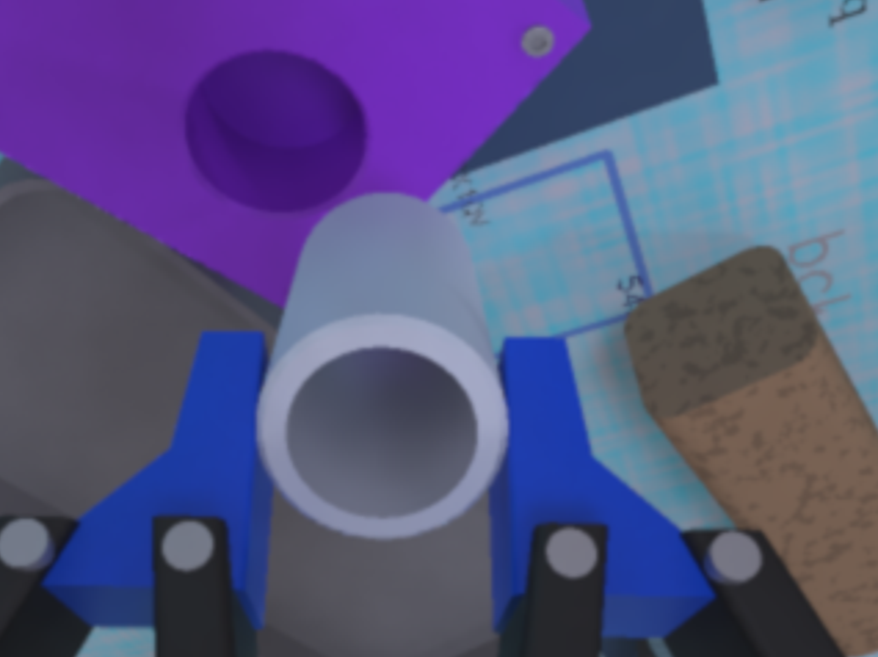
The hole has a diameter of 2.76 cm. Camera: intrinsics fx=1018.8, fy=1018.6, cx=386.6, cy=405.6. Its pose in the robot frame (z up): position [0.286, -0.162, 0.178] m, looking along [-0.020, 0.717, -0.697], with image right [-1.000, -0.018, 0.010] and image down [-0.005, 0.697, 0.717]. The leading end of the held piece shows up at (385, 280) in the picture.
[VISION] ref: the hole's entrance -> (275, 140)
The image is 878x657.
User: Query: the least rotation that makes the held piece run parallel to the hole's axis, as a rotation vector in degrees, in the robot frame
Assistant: [-21, -1, 0]

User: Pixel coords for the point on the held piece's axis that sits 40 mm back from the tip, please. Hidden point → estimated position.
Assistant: (382, 398)

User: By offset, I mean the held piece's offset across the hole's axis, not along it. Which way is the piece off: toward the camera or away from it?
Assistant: Away from the camera, 7.4 mm.

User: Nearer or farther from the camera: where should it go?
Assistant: nearer

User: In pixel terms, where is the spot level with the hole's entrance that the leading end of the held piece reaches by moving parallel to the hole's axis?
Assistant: (384, 188)

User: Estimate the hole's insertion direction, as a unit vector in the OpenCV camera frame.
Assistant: [-0.01, -0.72, 0.70]

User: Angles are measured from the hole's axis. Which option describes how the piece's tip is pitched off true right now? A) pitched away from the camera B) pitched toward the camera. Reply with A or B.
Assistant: A

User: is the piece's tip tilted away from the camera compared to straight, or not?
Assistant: yes

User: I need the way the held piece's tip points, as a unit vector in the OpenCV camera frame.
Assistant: [0.01, -0.43, 0.90]

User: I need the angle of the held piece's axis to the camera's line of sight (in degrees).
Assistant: 18 degrees

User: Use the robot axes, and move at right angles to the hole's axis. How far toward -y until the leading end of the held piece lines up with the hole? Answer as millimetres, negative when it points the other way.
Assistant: 8.5

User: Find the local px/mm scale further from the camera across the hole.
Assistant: 5.8

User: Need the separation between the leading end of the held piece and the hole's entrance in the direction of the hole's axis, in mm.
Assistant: 23.0 mm

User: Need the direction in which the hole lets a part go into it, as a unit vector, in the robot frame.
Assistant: [0.00, 0.00, -1.00]
